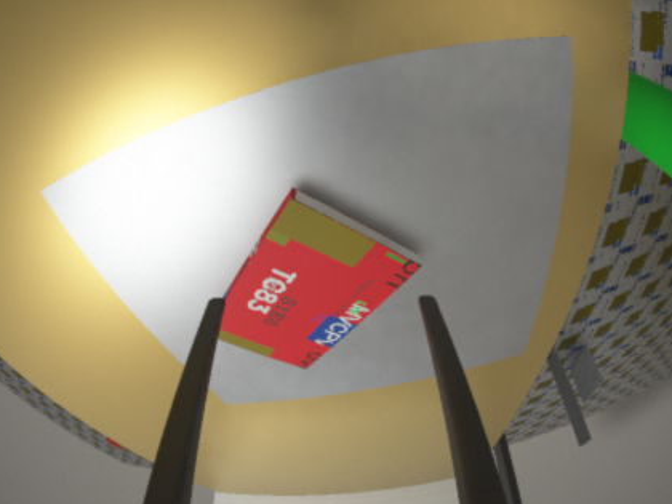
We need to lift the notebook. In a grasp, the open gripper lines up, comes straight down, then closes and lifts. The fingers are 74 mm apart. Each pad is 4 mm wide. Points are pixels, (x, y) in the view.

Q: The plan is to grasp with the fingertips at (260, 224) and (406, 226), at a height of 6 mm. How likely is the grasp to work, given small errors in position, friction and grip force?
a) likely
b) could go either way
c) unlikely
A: c
